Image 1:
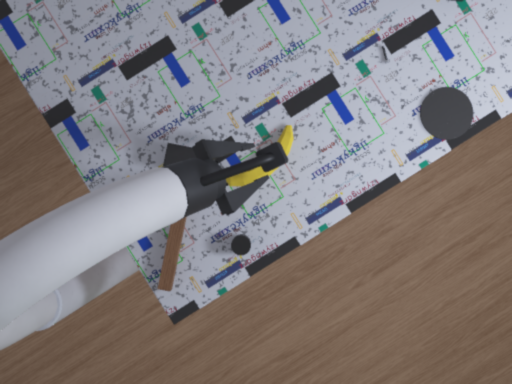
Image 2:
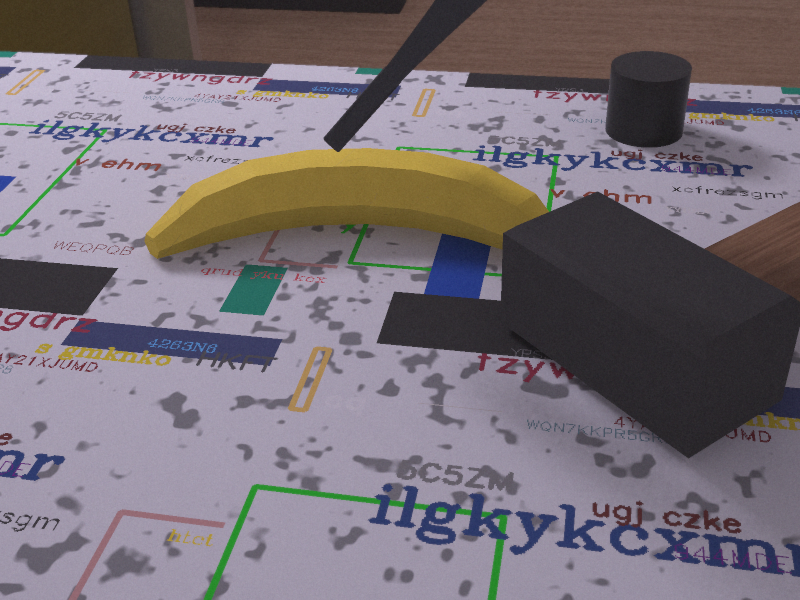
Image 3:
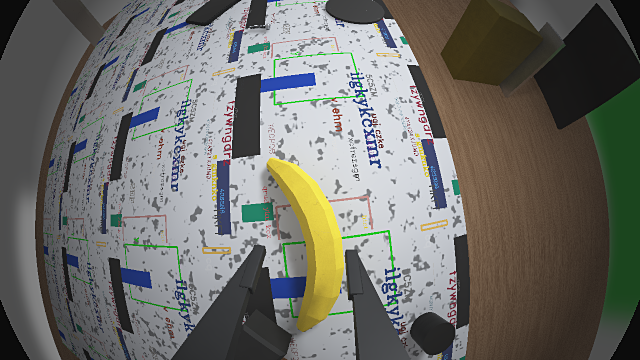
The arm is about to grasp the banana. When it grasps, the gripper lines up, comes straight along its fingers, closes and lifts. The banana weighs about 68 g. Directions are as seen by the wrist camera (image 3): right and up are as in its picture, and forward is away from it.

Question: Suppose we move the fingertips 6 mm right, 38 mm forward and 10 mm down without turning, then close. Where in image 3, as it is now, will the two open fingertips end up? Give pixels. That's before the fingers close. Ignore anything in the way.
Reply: (284, 246) and (346, 248)

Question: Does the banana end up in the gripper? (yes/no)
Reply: yes
